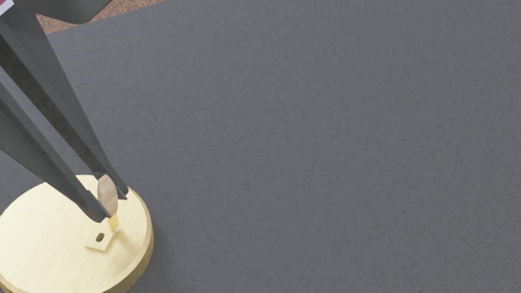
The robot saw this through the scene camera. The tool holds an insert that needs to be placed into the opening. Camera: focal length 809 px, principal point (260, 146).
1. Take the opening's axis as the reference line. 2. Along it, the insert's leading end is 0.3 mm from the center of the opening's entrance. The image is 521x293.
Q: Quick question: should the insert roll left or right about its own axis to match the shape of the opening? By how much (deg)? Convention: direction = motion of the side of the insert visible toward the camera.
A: Unclear from this view: probably between 1 degree left and 27 degrees right. I'd look again from closer, or from another side.
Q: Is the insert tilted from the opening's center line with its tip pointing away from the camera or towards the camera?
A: Towards
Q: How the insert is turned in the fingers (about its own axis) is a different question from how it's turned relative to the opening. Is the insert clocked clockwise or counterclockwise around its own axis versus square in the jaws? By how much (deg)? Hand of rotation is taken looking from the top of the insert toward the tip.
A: Hard to tell from this view: somewhere between 24 degrees clockwise and 4 degrees counterclockwise. A closer look or another angle would help.
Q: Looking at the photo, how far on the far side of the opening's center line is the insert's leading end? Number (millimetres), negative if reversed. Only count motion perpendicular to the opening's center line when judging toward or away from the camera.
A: 4
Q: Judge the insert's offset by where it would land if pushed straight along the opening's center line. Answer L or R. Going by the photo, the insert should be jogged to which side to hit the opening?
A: L
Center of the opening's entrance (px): (100, 237)
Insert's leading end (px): (114, 226)
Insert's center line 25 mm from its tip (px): (105, 186)
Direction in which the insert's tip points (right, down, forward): [0.04, 0.74, 0.67]
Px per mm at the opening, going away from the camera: 1.8
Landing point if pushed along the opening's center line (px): (114, 227)
